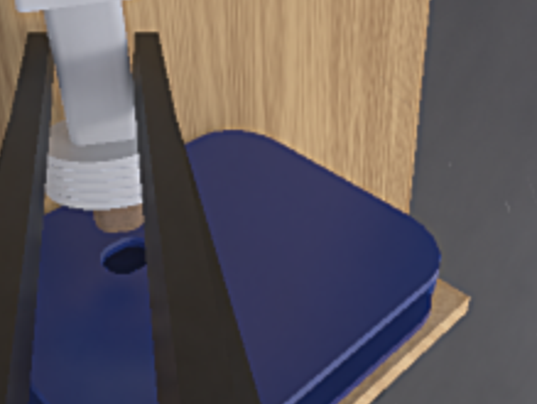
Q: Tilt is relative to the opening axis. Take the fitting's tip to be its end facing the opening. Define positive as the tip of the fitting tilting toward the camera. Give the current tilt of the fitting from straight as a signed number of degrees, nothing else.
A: -7

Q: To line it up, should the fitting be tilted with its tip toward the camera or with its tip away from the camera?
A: Tilt it 7° with its tip toward the camera.

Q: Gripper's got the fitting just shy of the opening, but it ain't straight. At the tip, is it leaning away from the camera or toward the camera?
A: Away

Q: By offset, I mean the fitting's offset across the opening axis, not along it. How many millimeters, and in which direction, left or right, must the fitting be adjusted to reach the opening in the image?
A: 1.6 mm, right

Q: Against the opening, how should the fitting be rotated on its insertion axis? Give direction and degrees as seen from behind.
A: Anticlockwise 38°

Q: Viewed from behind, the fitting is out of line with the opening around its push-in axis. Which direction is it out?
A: Clockwise

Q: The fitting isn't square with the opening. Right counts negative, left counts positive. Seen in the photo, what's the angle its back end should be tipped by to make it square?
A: -7°

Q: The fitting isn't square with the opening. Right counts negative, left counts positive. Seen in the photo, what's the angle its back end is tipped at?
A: 7°
